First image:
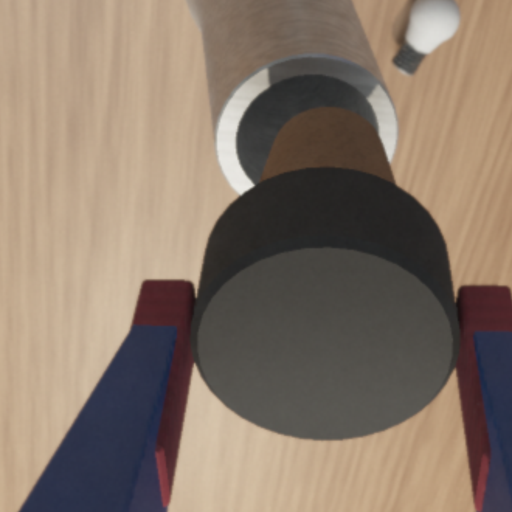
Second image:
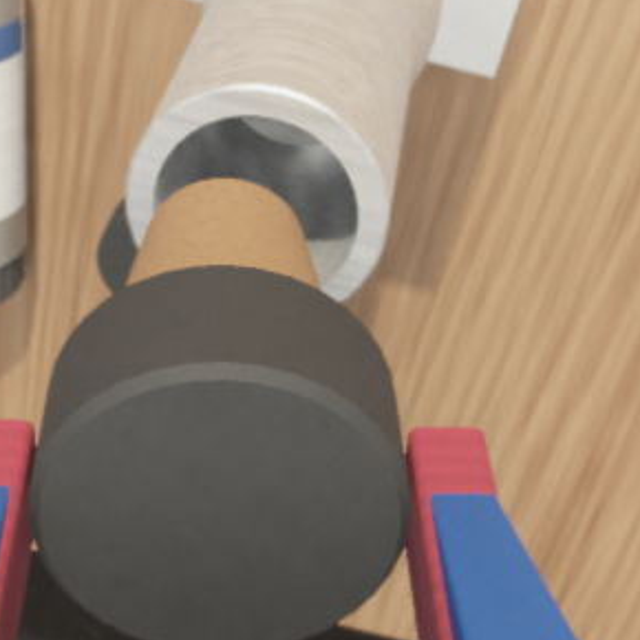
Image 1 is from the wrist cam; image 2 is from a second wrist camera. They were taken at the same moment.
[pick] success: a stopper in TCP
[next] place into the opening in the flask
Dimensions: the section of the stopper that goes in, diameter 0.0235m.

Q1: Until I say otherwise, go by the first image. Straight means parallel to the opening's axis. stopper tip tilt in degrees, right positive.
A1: 8

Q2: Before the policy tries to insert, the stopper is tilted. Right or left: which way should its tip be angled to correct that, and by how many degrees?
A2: Left, 8 degrees

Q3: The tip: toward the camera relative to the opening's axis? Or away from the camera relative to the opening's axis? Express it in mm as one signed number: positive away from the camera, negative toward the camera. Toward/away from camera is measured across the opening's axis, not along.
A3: -0.6

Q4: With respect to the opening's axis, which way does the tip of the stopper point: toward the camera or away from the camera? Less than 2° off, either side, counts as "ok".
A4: away
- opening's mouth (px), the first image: (307, 141)
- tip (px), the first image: (328, 158)
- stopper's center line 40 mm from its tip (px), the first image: (325, 318)
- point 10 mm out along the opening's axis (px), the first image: (316, 174)
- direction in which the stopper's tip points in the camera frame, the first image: [0.01, -0.64, 0.77]
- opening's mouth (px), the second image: (254, 214)
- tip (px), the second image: (224, 252)
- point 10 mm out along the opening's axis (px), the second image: (241, 255)
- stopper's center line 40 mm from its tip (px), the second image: (220, 480)
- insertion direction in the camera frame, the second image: [0.17, -0.61, 0.78]
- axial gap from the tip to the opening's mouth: 7.5 mm
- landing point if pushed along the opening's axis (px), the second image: (234, 221)
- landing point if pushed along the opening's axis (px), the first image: (321, 134)
